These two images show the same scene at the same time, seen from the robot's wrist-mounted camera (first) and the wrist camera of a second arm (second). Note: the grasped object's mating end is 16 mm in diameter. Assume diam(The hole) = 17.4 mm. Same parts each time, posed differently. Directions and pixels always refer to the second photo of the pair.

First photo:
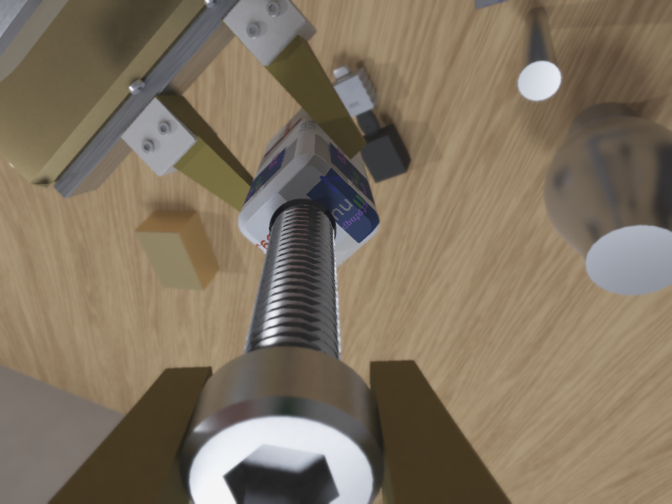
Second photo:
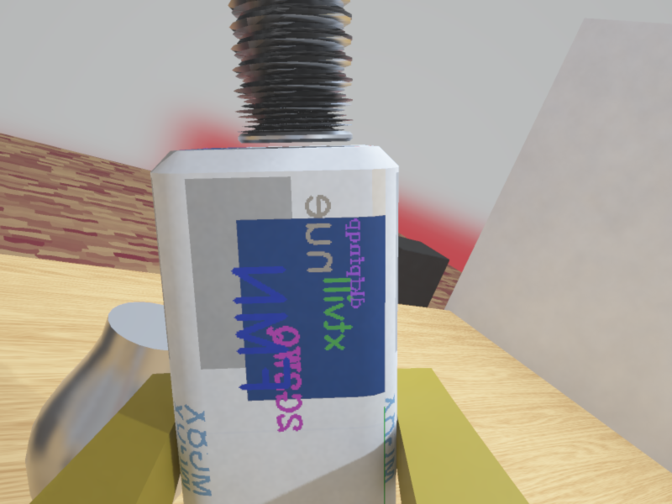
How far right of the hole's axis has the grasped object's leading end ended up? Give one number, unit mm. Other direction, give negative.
0.2
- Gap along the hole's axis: 0.6 mm

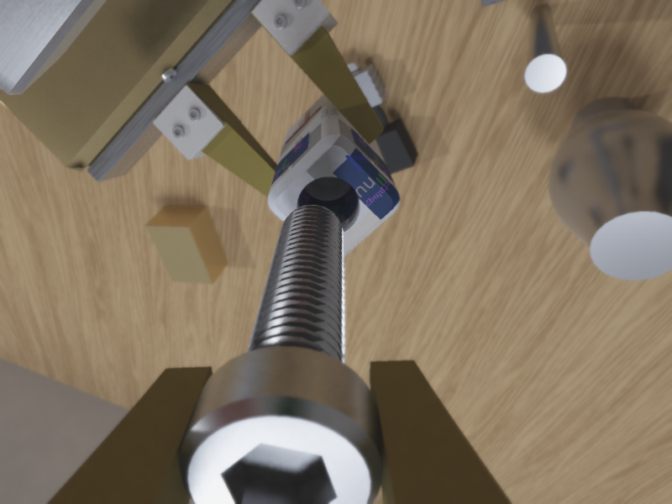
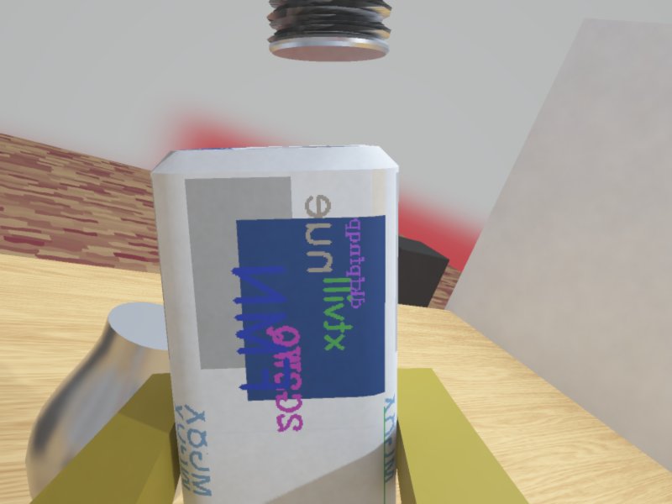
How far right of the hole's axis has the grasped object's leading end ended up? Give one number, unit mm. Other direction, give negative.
4.9
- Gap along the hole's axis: 11.5 mm
